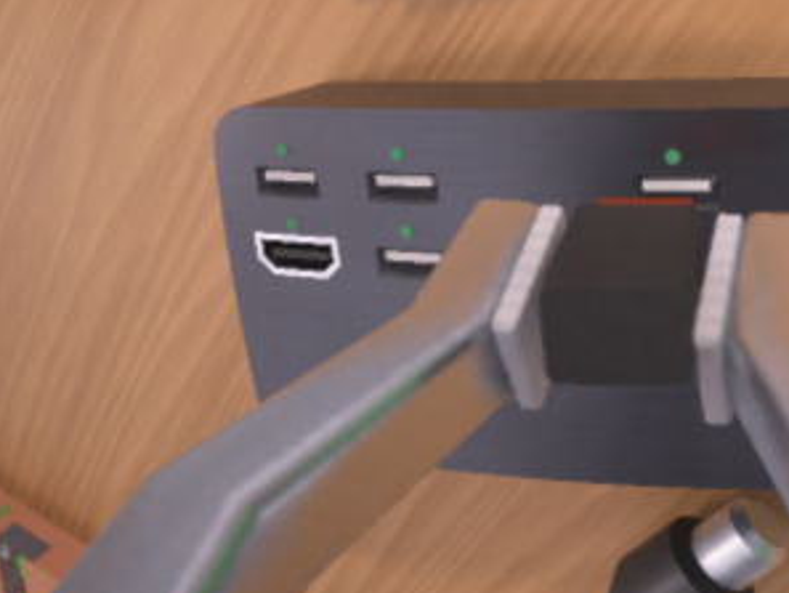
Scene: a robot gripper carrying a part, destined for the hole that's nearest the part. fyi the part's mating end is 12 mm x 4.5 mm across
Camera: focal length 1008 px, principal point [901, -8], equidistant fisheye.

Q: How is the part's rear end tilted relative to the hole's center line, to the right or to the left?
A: Right

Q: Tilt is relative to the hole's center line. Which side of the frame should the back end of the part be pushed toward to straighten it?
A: Left

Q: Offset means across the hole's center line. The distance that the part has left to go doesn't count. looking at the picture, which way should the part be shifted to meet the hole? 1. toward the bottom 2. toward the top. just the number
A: 1

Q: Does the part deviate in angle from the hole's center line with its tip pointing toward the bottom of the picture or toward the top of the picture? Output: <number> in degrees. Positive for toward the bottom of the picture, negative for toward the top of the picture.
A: 0.2

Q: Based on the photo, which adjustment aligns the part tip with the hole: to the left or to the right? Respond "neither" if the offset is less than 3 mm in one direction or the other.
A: neither
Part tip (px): [645, 215]
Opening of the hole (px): [675, 193]
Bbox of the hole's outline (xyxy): [631, 175, 720, 209]
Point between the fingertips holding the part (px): [646, 251]
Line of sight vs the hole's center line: 19.1°
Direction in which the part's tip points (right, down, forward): [-0.18, -0.06, 0.98]
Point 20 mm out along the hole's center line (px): [642, 235]
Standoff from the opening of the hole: 17.2 mm
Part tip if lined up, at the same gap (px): [647, 228]
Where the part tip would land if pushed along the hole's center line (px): [673, 181]
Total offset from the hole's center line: 1.7 mm
